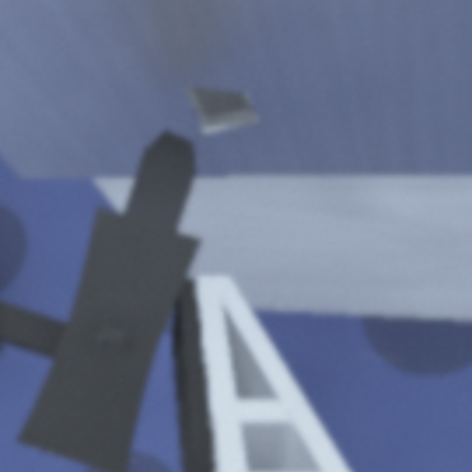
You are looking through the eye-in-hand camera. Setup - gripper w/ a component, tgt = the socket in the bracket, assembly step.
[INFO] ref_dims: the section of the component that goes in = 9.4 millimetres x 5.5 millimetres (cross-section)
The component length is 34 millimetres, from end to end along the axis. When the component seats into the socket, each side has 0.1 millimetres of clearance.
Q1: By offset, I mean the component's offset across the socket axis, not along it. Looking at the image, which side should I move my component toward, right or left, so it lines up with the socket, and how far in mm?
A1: Right, 3.9 mm
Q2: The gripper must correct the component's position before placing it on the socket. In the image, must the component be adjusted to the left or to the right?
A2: To the right
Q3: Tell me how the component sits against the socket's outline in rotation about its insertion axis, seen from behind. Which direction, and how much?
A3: Clockwise, 20 degrees
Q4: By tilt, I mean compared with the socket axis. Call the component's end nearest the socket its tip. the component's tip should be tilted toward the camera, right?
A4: no
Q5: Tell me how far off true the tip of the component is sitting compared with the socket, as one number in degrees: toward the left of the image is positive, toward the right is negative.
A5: -10°
